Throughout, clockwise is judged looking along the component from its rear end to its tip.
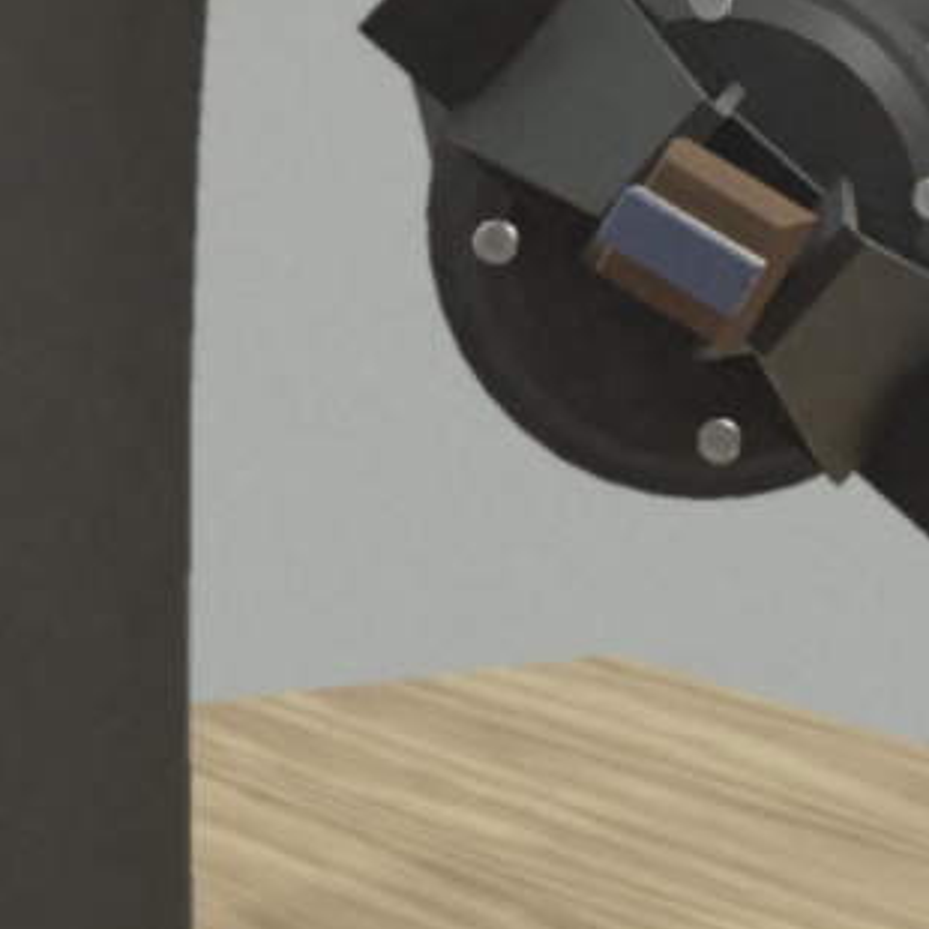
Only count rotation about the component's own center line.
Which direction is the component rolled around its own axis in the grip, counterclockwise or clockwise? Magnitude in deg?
11° clockwise
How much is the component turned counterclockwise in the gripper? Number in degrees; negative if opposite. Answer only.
-11
